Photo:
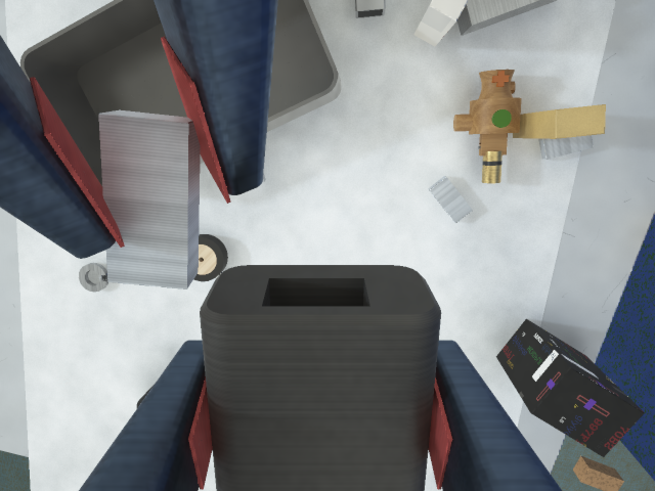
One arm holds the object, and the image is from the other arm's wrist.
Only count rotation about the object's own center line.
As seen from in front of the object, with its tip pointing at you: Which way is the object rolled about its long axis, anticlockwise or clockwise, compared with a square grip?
anticlockwise

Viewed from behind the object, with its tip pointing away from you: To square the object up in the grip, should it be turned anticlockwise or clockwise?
anticlockwise

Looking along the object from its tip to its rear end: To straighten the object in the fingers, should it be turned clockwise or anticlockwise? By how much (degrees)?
clockwise, 24°
